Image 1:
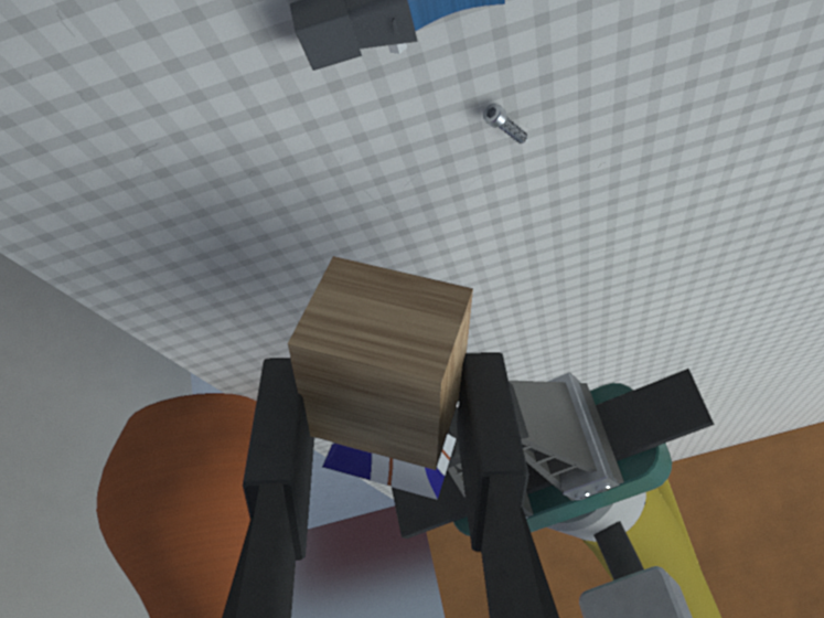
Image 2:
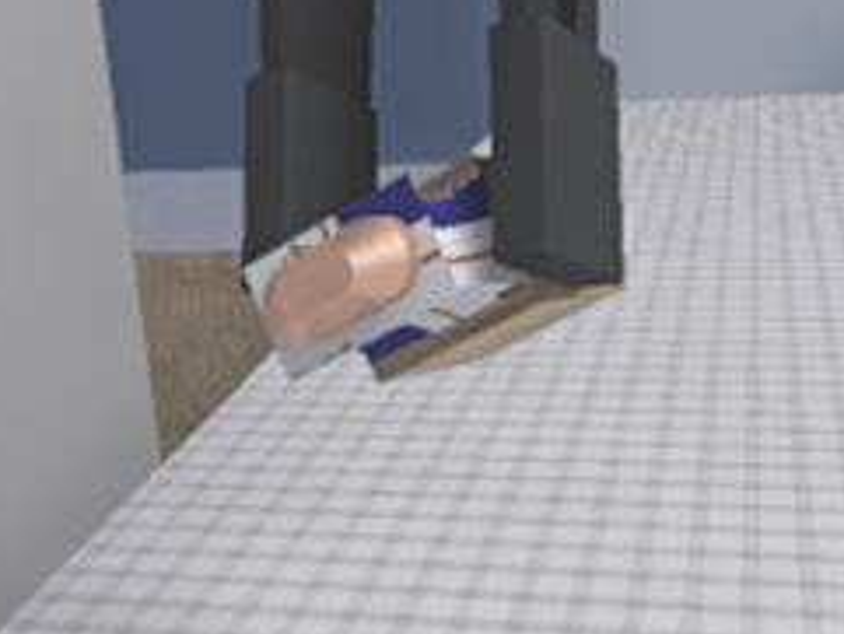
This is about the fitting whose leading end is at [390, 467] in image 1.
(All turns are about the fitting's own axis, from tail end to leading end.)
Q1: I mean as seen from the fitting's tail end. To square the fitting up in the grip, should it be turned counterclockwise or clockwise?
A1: Counterclockwise

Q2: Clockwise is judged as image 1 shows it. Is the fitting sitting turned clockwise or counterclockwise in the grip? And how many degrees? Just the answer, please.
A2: 19° clockwise

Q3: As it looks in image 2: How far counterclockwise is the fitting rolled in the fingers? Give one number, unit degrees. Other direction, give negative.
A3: +19

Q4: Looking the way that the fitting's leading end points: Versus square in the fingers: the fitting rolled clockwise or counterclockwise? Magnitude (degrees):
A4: 19° clockwise
